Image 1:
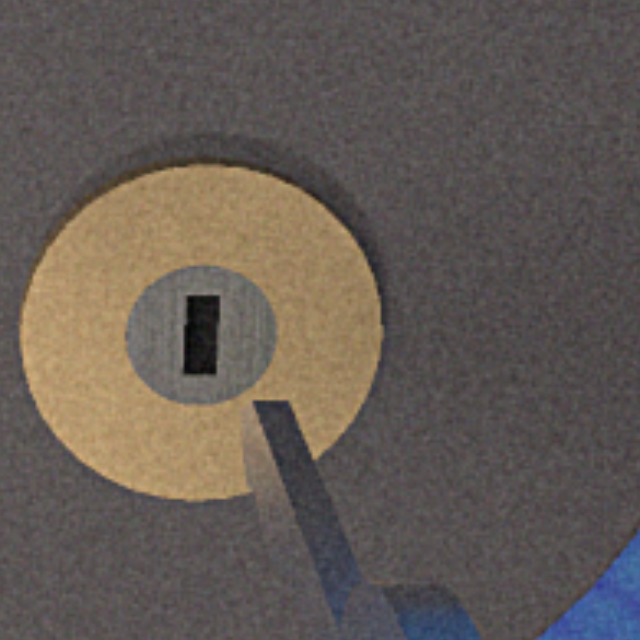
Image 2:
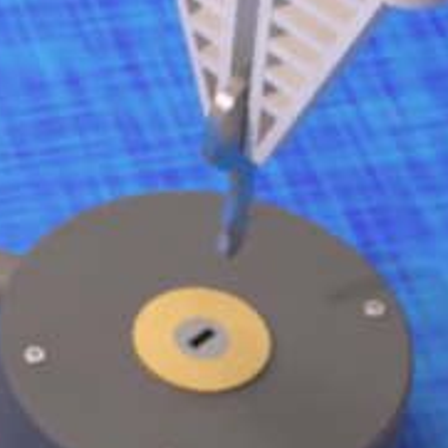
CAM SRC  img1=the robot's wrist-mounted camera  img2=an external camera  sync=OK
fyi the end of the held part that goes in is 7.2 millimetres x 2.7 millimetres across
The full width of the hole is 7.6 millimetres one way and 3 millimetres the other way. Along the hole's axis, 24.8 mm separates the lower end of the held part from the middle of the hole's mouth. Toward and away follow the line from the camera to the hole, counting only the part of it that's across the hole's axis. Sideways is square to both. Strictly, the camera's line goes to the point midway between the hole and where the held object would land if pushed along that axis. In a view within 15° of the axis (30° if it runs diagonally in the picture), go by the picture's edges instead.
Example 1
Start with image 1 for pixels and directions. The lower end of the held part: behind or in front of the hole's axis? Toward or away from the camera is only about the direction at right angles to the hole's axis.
In front

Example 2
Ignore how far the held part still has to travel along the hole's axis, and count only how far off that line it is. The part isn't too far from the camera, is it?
No, it isn't.

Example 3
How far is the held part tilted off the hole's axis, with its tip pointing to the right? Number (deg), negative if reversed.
1

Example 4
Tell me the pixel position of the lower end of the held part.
(259, 424)

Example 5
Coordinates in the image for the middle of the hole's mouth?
(201, 335)

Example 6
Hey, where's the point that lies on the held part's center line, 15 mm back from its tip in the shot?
(303, 541)

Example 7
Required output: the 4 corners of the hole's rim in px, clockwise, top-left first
(185, 295), (220, 295), (216, 376), (182, 375)

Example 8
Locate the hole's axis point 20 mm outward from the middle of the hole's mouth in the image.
(246, 452)

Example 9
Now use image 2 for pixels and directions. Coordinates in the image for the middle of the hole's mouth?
(201, 338)

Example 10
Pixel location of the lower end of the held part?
(228, 253)

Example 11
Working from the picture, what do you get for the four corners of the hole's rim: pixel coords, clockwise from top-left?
(185, 342), (208, 326), (217, 334), (195, 350)

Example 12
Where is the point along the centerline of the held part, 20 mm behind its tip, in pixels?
(238, 191)

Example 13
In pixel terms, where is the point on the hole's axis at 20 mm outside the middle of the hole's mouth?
(212, 279)

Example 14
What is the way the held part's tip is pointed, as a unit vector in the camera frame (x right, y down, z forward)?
[-0.02, 0.66, 0.75]

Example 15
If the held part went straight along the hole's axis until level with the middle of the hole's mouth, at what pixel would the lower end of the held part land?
(215, 327)

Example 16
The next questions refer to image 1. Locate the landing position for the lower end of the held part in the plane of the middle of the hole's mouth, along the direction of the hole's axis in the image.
(201, 282)

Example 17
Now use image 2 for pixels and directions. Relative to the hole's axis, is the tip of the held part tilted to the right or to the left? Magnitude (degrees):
1° right
